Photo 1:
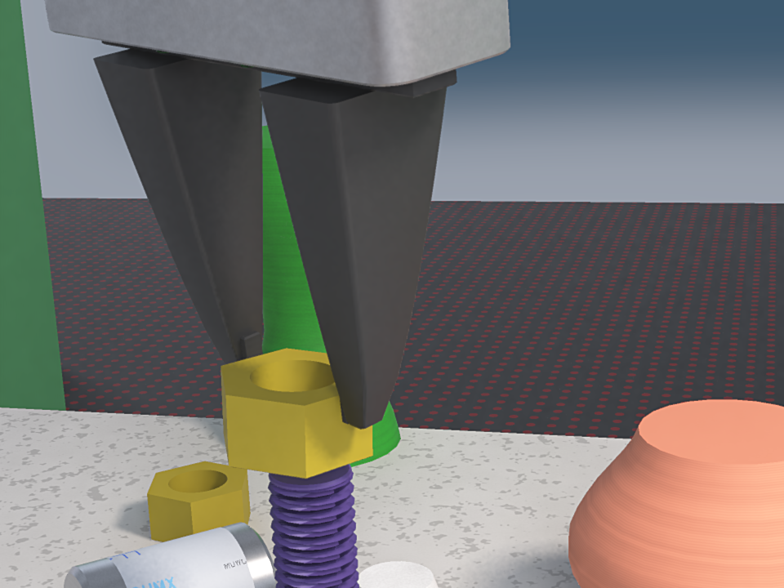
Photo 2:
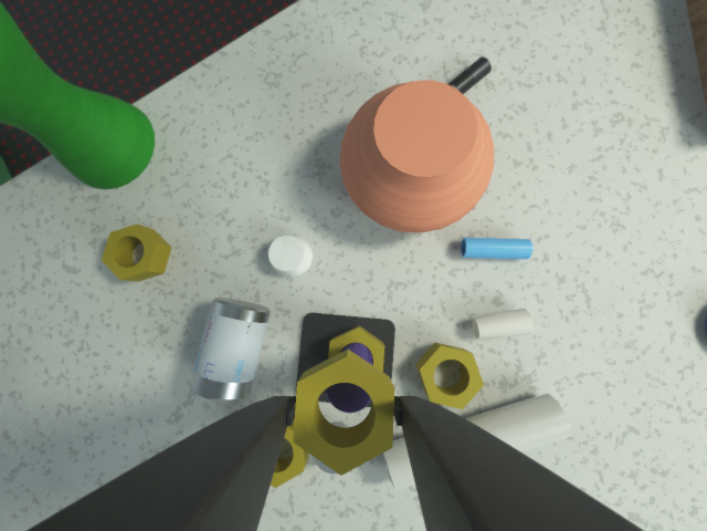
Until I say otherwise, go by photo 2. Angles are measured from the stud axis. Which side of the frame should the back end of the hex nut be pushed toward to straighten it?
Left

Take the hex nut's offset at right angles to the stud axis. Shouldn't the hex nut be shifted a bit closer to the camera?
Yes

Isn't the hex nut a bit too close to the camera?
No
